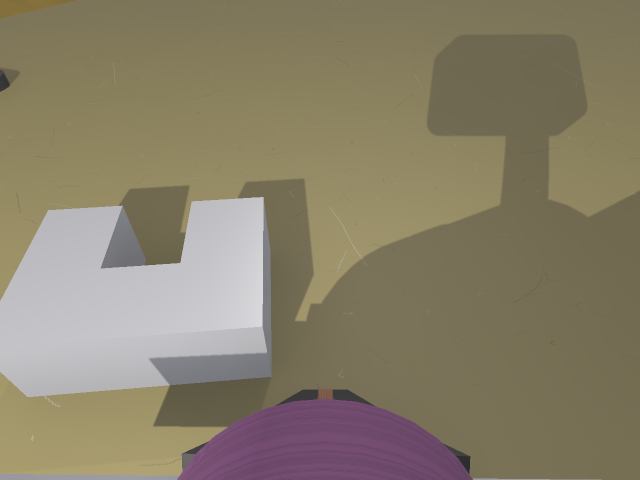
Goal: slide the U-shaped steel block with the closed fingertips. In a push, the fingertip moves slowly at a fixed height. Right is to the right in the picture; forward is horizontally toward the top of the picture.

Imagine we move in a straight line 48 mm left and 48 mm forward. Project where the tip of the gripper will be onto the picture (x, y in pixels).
(208, 285)

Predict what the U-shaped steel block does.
It slides, and turns counterclockwise by about 20° (seen from above).

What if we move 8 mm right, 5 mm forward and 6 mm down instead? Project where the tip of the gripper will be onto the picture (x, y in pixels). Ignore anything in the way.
(347, 390)

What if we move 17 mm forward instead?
(325, 350)

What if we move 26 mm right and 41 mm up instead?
(424, 328)

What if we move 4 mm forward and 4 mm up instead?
(325, 379)

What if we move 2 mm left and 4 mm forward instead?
(318, 386)

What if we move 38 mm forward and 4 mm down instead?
(324, 309)
